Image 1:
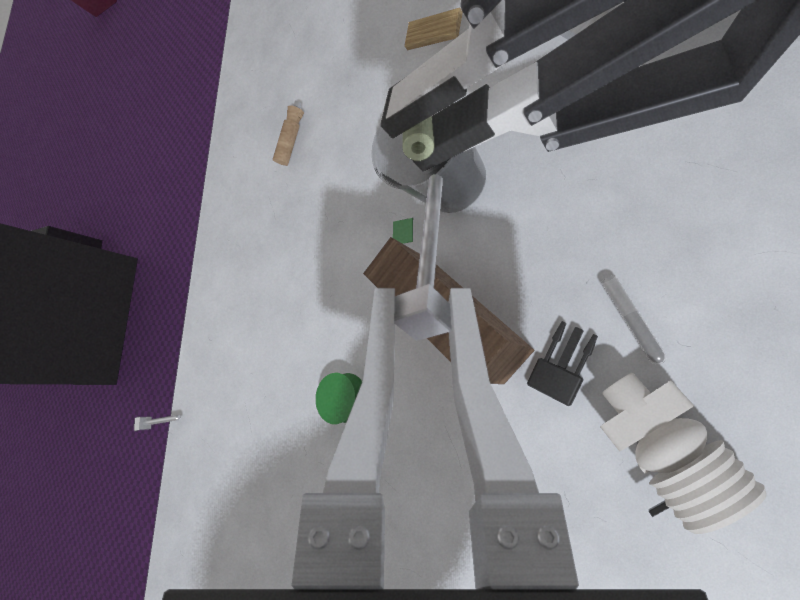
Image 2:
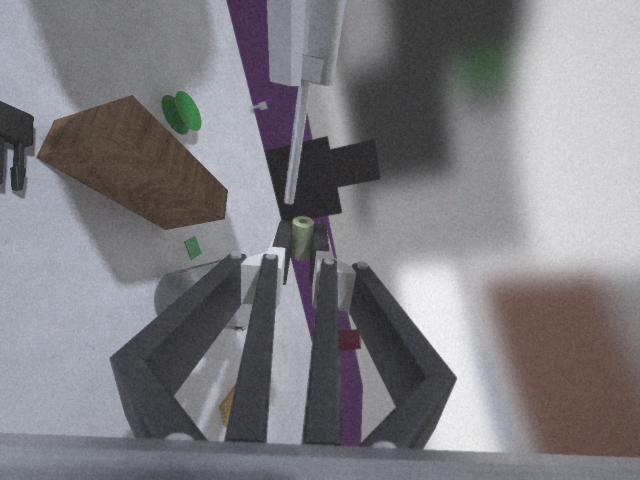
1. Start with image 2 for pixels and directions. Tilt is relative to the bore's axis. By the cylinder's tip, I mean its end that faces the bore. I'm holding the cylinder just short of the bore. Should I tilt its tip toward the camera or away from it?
Away from the camera.
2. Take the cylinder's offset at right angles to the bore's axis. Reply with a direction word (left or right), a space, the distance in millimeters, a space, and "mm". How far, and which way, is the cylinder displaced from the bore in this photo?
left 8.8 mm
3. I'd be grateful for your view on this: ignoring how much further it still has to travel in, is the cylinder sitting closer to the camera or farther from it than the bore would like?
closer
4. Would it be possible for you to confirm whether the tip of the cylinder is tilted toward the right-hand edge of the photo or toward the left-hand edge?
It is tilted toward the left-hand edge.
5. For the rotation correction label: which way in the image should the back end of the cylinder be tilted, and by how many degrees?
Left, 5°
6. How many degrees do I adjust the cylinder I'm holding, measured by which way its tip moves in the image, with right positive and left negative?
5°
